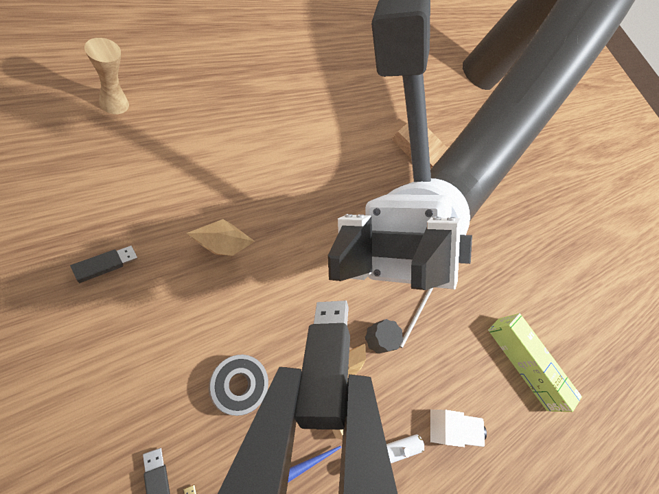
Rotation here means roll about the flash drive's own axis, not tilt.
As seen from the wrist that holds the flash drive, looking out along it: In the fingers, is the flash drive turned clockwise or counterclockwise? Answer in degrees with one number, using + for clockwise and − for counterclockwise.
-14

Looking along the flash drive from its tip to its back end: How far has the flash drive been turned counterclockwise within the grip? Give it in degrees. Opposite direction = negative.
-14

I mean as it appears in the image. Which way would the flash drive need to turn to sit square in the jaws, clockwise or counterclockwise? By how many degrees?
Clockwise, 14°

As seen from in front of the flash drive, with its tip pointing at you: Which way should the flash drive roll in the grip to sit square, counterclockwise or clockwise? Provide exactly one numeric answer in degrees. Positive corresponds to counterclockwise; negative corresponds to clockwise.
14
